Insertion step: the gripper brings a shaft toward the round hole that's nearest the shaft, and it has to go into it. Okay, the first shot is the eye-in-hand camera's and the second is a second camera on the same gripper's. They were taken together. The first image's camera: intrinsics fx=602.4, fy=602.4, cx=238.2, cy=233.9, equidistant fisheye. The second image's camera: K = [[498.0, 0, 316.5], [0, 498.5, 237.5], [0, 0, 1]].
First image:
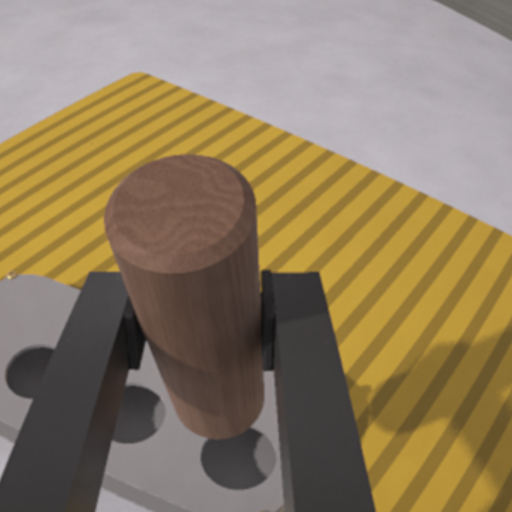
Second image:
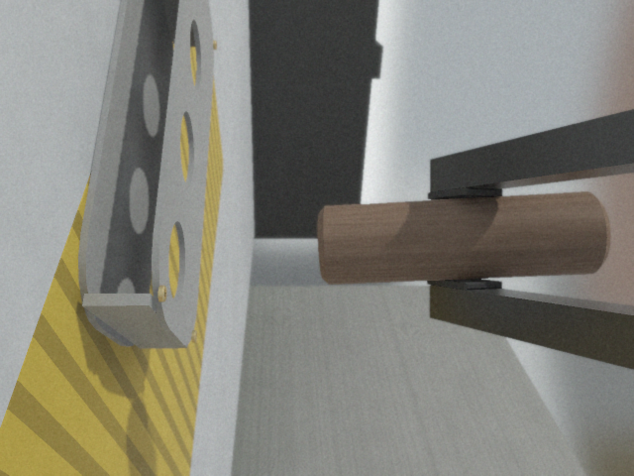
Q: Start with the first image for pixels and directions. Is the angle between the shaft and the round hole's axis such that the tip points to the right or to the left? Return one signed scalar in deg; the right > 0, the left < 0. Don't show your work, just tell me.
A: 3
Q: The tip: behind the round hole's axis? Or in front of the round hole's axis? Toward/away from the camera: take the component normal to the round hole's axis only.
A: In front
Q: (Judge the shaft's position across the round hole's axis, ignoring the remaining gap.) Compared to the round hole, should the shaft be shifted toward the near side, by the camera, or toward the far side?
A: Toward the far side, 4.4 mm.
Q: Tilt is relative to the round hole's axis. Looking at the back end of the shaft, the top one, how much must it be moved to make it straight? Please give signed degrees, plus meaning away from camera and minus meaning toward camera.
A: +10°
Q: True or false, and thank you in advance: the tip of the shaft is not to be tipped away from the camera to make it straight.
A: True
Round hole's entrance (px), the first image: [238, 455]
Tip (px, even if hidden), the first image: [219, 398]
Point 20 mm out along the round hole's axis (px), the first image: [238, 424]
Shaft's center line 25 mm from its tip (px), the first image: [209, 354]
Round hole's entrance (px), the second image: [177, 261]
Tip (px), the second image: [321, 245]
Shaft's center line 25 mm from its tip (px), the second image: [410, 241]
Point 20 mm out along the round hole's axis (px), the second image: [248, 261]
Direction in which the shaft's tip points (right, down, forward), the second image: [-0.99, 0.05, 0.10]
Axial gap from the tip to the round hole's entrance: 40.8 mm
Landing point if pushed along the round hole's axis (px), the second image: [174, 245]
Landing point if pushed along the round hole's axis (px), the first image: [222, 468]
